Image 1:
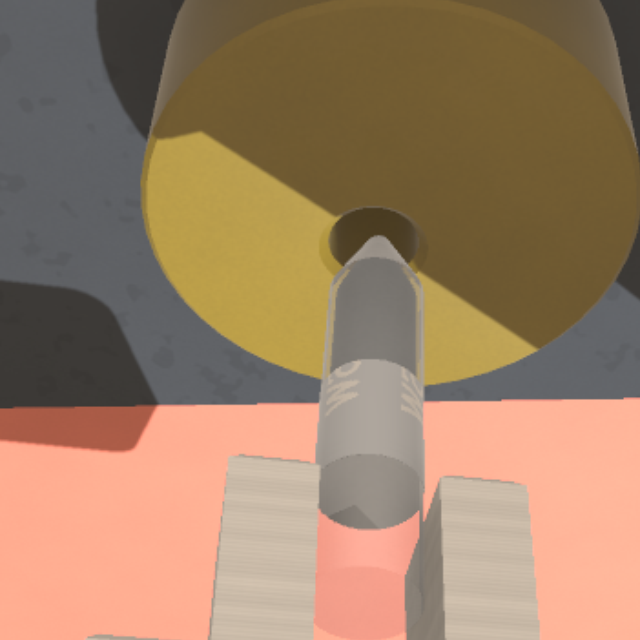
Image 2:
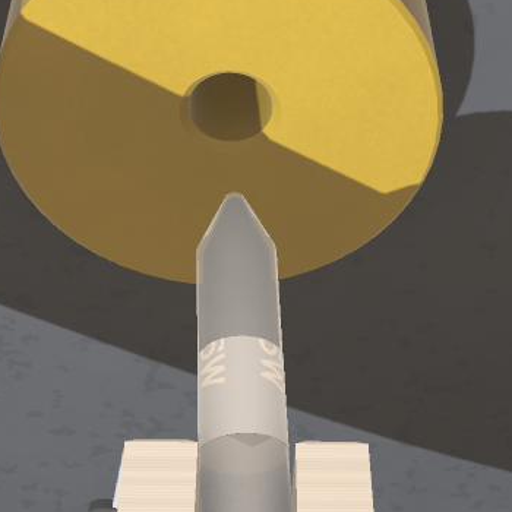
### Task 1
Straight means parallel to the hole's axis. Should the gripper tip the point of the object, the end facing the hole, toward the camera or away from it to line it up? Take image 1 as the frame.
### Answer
Toward the camera
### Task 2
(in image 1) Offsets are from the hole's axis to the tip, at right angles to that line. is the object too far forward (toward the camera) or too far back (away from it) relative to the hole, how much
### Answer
too far forward, 9.3 mm
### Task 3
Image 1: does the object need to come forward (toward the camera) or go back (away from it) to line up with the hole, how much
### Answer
back, 9.3 mm
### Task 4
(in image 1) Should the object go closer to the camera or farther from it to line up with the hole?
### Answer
Farther
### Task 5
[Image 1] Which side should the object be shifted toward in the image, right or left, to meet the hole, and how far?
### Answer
Left, 0.7 mm
